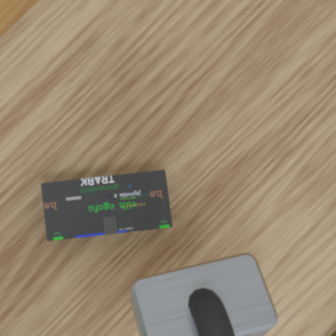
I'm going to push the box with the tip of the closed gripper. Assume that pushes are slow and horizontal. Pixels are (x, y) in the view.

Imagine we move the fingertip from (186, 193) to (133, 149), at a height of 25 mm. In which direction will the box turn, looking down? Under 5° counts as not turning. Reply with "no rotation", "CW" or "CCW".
CCW
